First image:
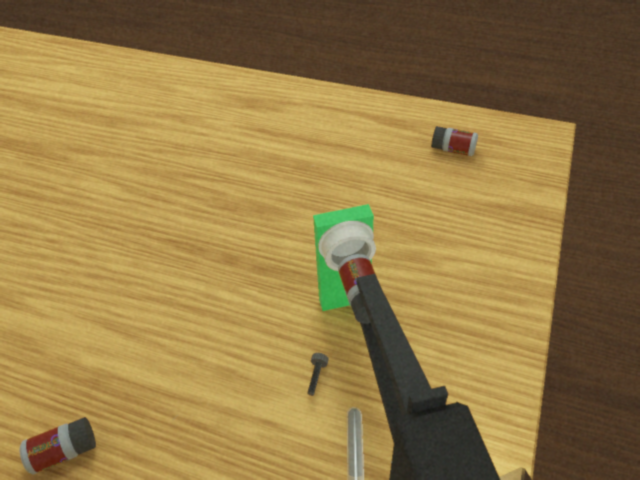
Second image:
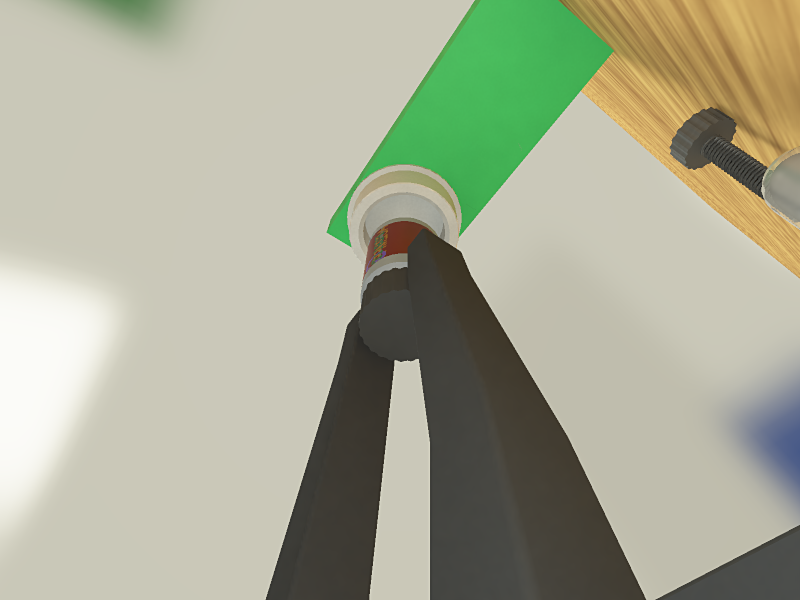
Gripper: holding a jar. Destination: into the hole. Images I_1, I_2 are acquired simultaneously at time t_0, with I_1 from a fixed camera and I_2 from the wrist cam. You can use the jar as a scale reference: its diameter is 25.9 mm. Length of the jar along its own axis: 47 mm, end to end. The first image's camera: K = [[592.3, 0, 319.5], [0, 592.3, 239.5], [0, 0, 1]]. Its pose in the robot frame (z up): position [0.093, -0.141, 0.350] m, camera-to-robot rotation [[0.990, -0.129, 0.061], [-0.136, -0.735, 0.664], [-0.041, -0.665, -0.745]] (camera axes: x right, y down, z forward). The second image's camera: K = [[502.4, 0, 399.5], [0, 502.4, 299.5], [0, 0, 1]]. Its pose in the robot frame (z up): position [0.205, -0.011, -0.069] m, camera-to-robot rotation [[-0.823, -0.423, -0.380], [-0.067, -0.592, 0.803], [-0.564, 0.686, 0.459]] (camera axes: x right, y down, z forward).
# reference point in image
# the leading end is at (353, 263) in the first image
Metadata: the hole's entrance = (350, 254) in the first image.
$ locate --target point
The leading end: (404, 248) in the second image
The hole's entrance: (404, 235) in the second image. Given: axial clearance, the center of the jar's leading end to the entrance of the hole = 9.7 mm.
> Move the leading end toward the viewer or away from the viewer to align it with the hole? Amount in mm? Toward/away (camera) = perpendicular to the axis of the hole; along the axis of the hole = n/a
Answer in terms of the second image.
Toward, 0.4 mm
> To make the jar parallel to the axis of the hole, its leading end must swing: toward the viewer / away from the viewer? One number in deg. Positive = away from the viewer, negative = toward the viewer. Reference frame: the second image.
0
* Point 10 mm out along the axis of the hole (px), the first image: (354, 264)
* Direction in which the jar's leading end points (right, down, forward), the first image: [-0.24, -0.72, 0.65]
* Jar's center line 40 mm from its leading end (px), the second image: (403, 312)
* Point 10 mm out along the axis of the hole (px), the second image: (403, 248)
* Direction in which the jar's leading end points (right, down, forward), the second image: [0.02, -0.54, 0.84]
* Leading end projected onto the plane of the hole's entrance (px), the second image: (405, 236)
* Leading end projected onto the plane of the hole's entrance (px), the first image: (350, 254)
